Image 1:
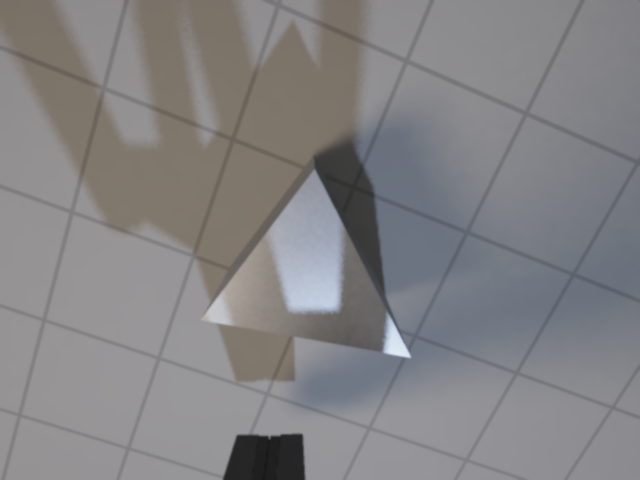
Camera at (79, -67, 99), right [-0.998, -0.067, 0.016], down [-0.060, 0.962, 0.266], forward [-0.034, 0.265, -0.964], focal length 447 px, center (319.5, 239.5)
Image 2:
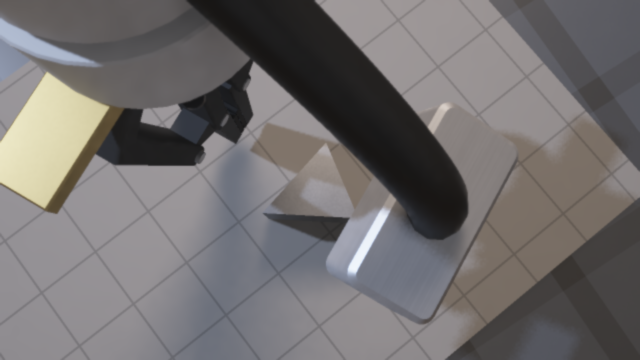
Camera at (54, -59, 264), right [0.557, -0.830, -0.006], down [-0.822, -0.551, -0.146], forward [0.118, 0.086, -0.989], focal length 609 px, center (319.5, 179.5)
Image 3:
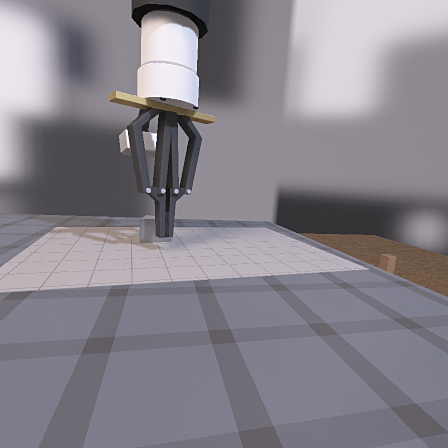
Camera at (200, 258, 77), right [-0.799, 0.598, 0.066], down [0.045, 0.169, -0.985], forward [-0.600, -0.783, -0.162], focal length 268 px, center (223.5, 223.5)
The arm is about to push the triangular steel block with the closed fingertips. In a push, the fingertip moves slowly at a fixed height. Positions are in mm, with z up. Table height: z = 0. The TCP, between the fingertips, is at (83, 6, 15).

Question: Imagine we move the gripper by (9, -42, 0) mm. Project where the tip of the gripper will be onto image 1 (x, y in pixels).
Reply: (230, 274)

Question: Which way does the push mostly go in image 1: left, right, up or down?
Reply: up

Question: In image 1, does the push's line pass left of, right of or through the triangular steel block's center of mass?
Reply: Left of it

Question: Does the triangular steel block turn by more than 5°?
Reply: Yes
